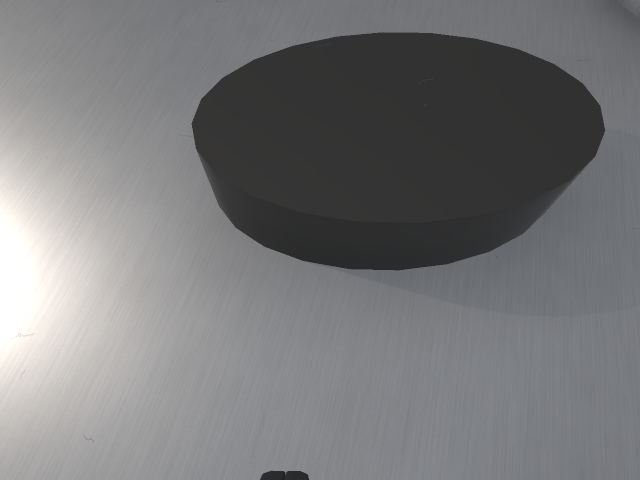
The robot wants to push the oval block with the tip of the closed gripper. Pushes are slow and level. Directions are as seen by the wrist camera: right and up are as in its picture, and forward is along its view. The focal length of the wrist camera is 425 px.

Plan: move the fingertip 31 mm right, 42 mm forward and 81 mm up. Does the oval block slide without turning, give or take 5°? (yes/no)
yes

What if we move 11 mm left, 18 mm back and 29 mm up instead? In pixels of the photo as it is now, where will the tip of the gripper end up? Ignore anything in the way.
(231, 395)

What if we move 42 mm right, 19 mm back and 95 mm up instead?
(459, 111)
